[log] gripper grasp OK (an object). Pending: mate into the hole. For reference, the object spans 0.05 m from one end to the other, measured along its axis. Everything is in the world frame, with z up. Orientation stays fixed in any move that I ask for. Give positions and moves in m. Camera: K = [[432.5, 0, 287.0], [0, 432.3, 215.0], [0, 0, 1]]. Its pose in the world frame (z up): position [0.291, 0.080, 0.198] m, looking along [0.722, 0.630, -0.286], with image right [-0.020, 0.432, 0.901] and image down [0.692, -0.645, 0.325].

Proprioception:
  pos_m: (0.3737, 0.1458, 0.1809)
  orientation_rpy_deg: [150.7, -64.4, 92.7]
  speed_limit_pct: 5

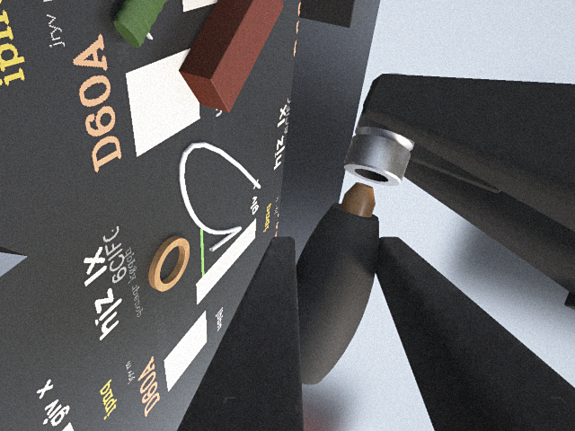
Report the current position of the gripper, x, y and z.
(0.3737, 0.1458, 0.1809)
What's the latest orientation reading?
[150.7, -64.4, 92.7]
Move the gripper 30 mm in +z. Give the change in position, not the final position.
(0.0000, 0.0000, 0.0300)
